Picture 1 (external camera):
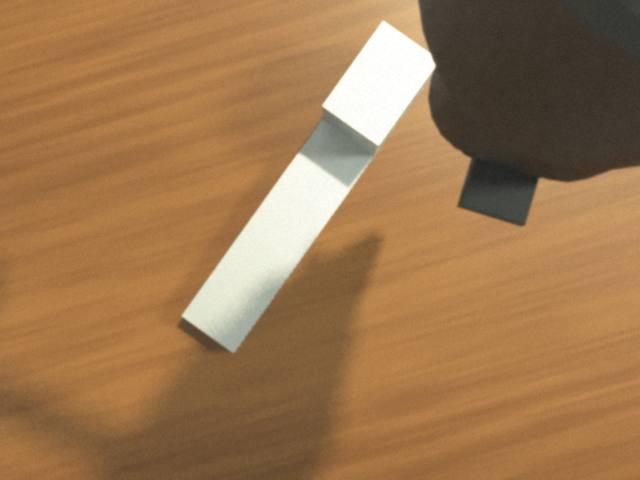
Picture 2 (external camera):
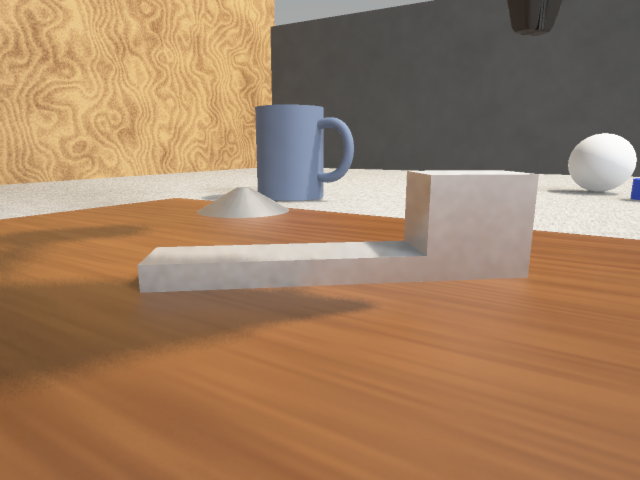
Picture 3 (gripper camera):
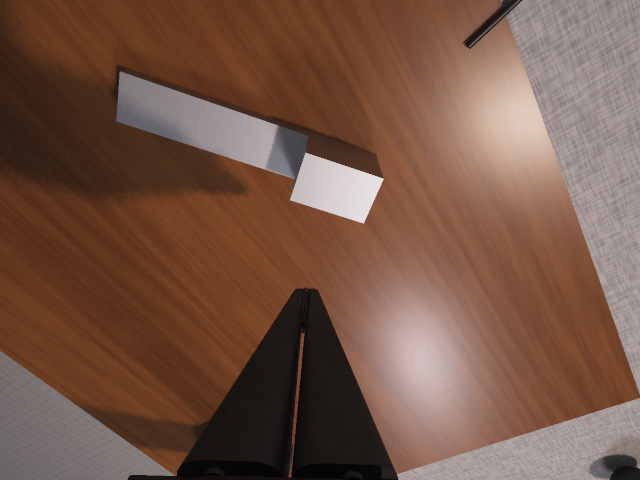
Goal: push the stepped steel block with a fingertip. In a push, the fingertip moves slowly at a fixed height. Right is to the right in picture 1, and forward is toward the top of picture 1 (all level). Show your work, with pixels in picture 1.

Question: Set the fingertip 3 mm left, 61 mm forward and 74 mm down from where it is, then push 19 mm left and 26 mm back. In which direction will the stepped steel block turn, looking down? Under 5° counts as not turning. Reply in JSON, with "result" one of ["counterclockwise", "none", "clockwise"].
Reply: Center of mass: (338, 149)
Path: (434, 15) to (393, 73)
The line of the push goes through the center of mass.
That leaves almost no lever to turn it.
Answer: {"result": "none"}
